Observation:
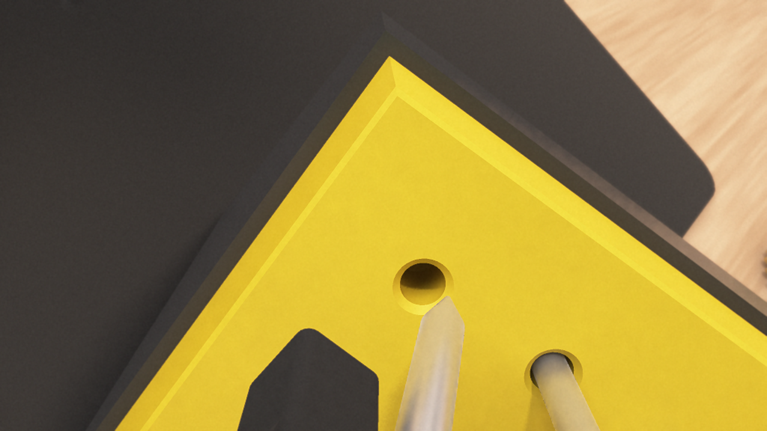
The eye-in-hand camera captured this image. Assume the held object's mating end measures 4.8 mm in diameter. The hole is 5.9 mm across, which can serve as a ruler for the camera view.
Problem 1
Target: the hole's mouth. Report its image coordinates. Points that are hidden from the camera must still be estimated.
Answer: (423, 287)
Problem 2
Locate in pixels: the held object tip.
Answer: (447, 298)
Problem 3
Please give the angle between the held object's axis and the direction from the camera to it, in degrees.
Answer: 26°
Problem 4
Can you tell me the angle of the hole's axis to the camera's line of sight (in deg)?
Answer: 24°
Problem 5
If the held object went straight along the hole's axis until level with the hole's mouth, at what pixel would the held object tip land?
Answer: (440, 267)
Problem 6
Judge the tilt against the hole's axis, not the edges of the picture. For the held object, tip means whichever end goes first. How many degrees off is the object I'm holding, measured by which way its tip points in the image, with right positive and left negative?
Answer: 10°
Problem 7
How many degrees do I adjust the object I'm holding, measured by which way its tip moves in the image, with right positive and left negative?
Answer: -10°
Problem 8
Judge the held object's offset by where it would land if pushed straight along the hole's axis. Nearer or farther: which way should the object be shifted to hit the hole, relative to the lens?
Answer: Farther
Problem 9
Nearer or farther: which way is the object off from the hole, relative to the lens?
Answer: Nearer
